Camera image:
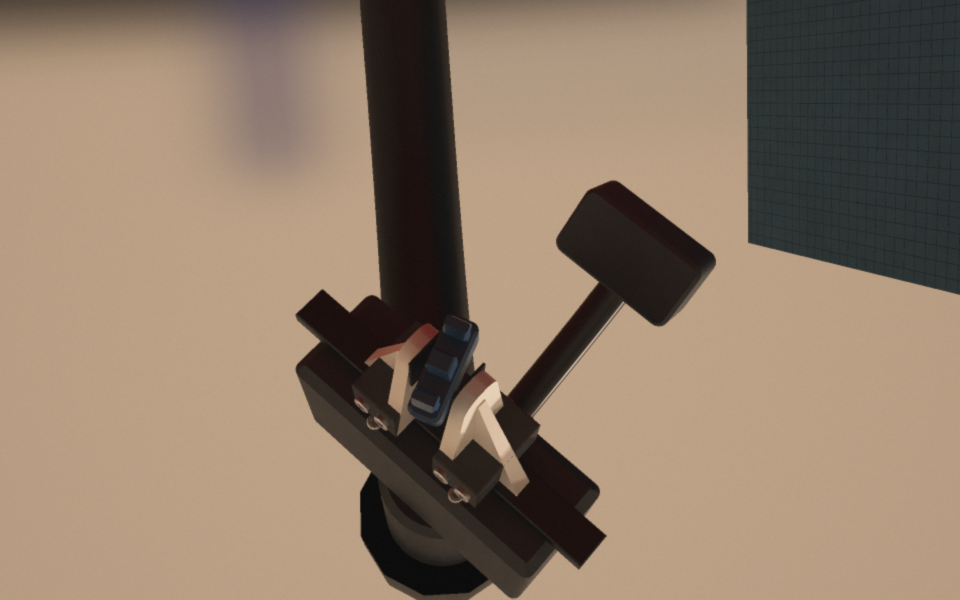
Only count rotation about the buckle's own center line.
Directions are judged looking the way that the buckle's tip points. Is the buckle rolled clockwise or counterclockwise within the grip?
Clockwise
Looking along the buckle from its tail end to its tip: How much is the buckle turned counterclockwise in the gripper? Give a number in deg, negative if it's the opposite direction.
-17.4
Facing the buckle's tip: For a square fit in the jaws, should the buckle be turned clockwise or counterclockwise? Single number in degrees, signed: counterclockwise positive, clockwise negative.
-17.4
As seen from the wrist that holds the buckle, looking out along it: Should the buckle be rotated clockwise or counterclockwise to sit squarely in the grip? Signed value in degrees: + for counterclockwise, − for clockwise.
17.4
